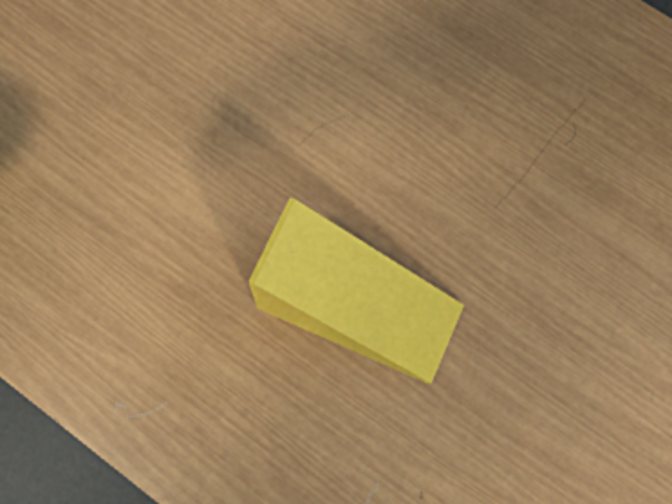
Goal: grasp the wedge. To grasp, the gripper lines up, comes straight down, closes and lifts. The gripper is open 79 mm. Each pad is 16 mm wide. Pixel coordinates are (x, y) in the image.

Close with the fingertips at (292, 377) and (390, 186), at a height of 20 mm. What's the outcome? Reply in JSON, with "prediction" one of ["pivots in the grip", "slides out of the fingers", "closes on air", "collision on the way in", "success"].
{"prediction": "success"}
